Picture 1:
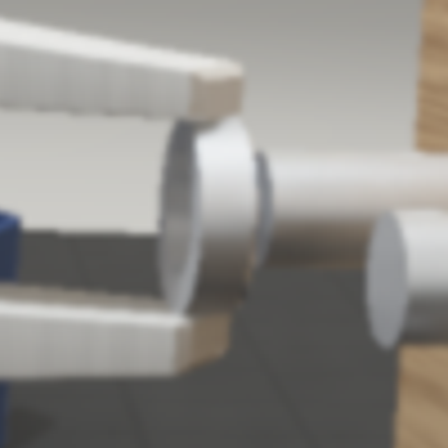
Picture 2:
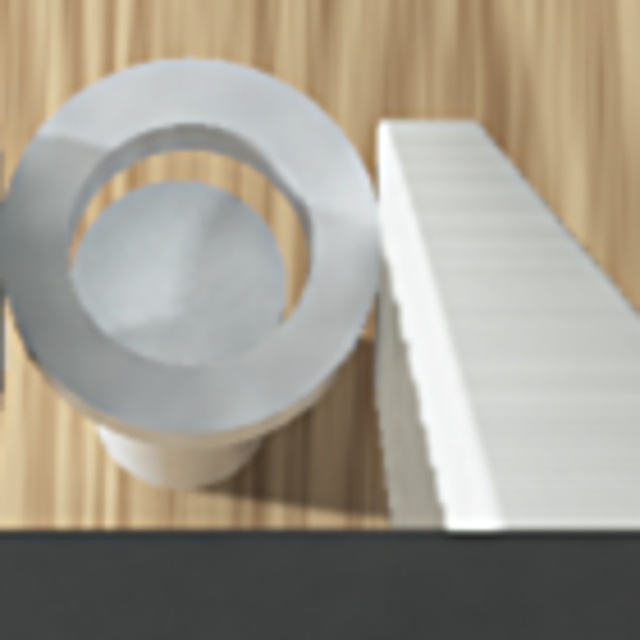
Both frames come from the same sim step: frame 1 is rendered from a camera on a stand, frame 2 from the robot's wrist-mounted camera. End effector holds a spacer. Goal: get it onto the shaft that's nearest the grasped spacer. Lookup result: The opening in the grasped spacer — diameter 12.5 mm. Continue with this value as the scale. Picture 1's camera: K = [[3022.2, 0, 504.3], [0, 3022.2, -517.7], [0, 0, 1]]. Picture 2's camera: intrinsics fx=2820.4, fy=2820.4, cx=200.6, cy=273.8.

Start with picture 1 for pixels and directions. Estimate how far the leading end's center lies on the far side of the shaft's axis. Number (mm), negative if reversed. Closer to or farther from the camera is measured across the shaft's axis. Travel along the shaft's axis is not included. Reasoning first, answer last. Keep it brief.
Picture 1: leading end at (233, 215), shaft at (257, 208)
Picture 2: leading end at (189, 266), shaft at (178, 284)
Let g be the gap along the axis, d the offset away from picture 1's camera, and s the offset downward in picture 1
s ≈ 0.6 mm
In picture 1 it looks 2.4 mm out along the axis: 0.96 g + 0.27 d = 2.4
In picture 2 it looks 0.9 mm out along the axis: 0.23 g - 0.97 d + 0.07 s = 0.9
Solving: g = 2.6 mm, d = -0.3 mm
Answer: -0.3
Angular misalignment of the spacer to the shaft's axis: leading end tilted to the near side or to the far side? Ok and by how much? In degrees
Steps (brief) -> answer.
If it were straight, the spacer would be seen about 75° from end-on
It's seen about 76° from end-on
Its back end leans 76 - 75 = 1° to the far side, so its leading end points to the near side
Answer: near side, 1 degree
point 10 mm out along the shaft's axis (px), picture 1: (160, 207)
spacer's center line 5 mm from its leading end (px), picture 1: (184, 214)
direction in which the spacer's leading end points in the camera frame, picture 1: [0.95, 0.08, 0.31]
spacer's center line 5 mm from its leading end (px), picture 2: (190, 245)
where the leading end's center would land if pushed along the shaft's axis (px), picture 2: (189, 277)
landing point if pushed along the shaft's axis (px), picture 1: (258, 215)
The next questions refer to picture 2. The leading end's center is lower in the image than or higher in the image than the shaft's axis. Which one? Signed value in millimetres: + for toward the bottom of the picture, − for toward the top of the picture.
-0.4
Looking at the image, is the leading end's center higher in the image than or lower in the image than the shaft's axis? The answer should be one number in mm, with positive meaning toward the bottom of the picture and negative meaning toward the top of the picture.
-0.4
